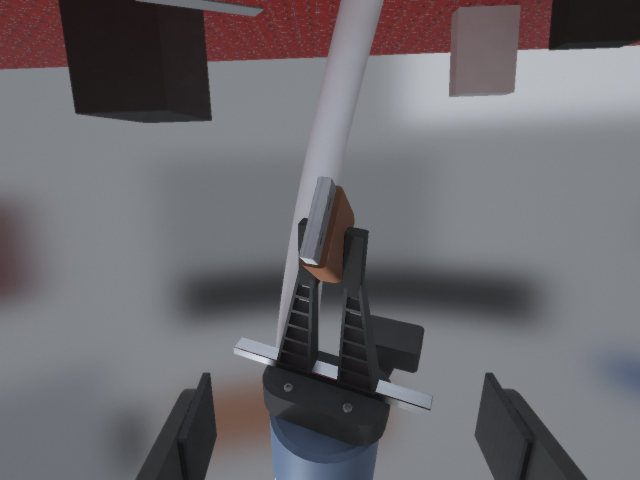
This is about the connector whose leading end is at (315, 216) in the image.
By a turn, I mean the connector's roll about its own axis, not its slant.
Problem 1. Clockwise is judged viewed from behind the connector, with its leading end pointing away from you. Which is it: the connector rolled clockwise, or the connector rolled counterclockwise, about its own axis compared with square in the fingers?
Clockwise
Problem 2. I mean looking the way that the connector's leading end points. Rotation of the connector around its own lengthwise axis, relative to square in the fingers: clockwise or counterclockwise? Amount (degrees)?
Clockwise, 3°
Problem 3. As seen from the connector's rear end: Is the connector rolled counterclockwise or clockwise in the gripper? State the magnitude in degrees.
Clockwise, 3°
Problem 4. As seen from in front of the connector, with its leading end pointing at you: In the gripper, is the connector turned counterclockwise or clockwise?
Counterclockwise
